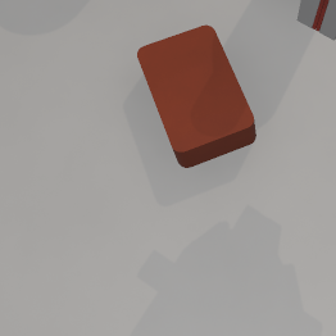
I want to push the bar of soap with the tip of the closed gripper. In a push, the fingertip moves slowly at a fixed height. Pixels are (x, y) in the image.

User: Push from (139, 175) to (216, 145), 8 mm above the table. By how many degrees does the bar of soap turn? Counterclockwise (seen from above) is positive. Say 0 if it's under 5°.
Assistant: 38
